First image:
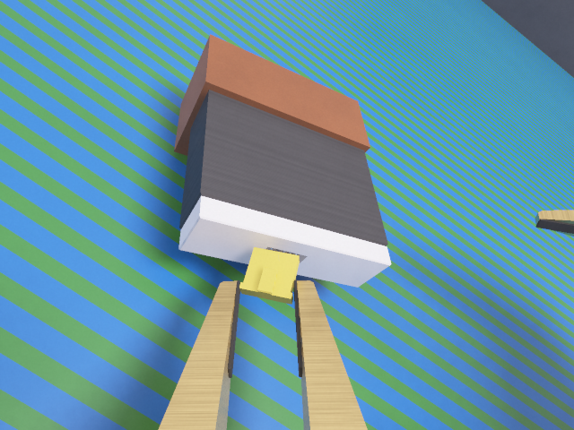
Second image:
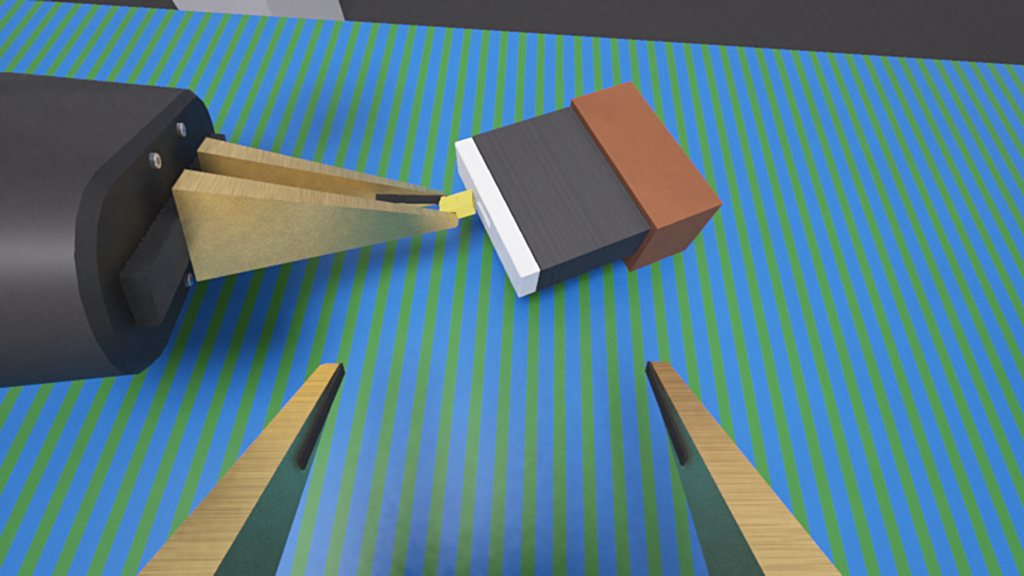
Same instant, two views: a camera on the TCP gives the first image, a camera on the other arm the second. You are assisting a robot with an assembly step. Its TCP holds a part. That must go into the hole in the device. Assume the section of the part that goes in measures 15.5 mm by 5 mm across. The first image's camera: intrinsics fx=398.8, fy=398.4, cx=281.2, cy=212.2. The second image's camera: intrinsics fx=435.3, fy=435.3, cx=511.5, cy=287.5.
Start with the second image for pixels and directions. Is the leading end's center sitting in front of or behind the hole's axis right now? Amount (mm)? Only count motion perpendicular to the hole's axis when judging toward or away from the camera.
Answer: In front, 0.2 mm

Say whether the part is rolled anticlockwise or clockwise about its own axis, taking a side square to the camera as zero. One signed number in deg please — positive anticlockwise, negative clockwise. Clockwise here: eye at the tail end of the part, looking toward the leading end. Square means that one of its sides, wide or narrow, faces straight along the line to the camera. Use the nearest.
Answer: -24

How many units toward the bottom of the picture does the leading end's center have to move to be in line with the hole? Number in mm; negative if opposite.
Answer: 6.1

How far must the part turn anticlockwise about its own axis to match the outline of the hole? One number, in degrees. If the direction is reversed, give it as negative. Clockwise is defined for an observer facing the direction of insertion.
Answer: -32

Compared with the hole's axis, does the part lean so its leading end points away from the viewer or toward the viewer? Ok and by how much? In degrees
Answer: Toward, 18°
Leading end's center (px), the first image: (277, 254)
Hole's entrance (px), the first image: (284, 255)
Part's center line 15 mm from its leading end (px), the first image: (265, 295)
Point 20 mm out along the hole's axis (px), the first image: (288, 308)
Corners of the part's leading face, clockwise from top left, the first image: (254, 246), (299, 255), (299, 261), (255, 252)
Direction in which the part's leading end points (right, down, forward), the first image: [0.23, -0.84, 0.49]
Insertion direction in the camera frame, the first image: [-0.06, -0.80, 0.60]
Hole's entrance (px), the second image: (483, 212)
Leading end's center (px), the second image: (473, 200)
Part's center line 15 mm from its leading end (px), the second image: (442, 210)
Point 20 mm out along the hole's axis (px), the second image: (442, 226)
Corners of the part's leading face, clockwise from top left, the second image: (471, 189), (475, 198), (475, 213), (472, 203)
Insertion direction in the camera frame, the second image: [0.91, -0.35, 0.20]
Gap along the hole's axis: 2.6 mm
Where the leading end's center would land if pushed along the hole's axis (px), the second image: (478, 199)
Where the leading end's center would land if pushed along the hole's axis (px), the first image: (276, 247)
